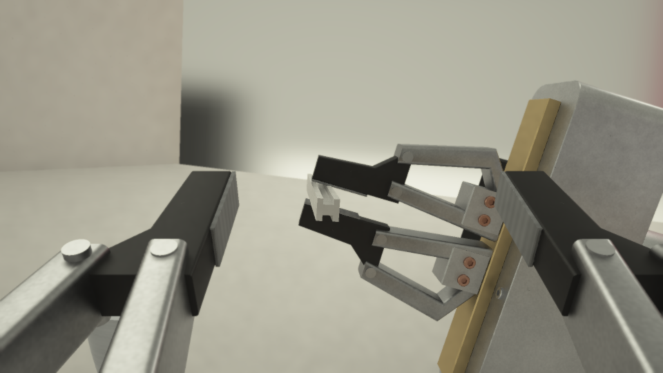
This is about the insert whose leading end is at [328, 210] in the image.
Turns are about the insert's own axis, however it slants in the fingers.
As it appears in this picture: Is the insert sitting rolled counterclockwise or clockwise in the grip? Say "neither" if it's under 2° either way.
Counterclockwise
